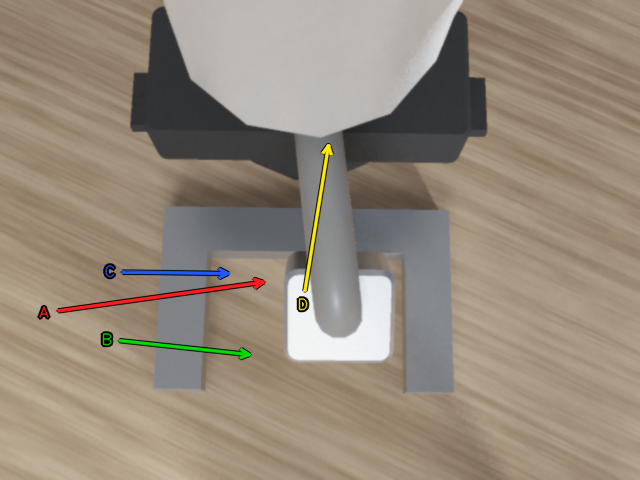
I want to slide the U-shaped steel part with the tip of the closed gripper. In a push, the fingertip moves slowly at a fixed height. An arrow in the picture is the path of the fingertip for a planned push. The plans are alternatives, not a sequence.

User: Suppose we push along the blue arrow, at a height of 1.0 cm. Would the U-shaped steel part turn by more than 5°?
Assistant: No

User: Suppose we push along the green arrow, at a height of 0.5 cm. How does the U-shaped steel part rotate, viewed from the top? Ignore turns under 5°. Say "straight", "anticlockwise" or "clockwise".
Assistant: anticlockwise
